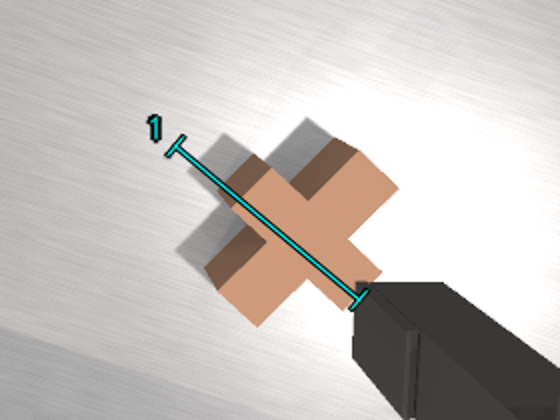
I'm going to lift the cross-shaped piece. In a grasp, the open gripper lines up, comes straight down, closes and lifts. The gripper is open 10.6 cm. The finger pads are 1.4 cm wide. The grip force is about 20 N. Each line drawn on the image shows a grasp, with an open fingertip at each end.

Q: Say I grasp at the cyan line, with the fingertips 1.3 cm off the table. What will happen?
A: It's held firmly, and lifts cleanly.
